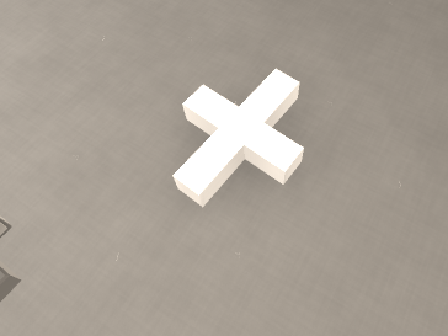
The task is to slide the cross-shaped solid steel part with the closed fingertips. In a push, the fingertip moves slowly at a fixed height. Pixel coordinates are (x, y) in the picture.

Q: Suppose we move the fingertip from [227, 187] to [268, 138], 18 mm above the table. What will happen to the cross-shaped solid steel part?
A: It slides, and turns counterclockwise by about 20° (seen from above).
